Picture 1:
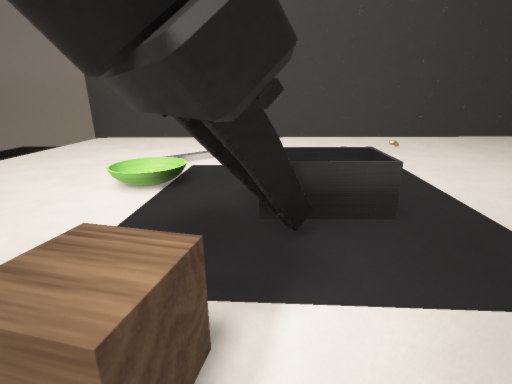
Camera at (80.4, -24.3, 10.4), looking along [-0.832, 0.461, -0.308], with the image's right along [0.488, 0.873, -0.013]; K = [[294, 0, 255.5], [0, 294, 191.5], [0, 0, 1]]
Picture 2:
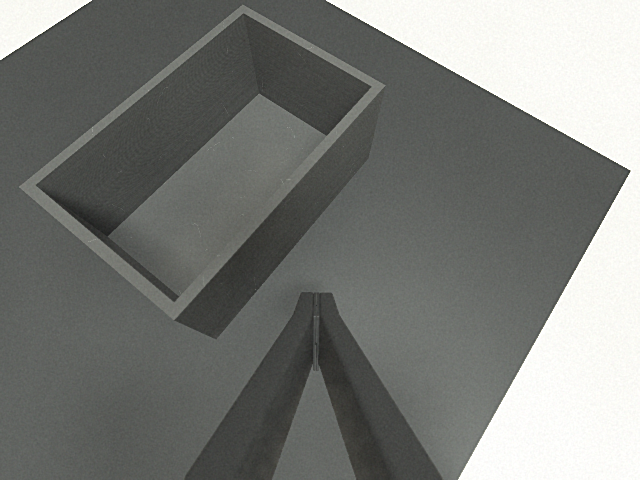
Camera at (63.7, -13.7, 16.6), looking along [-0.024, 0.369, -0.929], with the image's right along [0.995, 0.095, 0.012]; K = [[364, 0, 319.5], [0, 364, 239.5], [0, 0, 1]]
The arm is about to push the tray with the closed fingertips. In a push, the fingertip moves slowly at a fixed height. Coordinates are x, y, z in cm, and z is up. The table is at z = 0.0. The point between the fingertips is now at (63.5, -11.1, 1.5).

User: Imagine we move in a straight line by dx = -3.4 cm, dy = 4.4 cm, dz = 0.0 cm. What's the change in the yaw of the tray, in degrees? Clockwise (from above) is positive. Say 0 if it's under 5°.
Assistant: 0

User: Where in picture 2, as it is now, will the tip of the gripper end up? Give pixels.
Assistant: (251, 214)

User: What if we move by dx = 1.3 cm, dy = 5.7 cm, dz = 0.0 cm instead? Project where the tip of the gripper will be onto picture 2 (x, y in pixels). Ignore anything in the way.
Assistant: (354, 198)

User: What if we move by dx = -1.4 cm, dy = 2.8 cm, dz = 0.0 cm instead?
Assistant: (291, 251)

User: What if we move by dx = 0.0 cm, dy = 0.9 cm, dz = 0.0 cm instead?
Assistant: (318, 296)

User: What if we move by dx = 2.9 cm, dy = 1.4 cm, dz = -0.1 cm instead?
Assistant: (386, 291)
